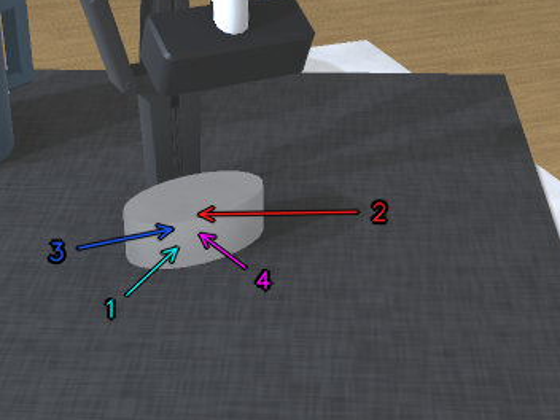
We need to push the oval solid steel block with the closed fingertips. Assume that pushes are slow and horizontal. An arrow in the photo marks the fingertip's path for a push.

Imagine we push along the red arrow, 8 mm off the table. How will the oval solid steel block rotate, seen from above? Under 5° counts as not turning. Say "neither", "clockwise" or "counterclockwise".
counterclockwise
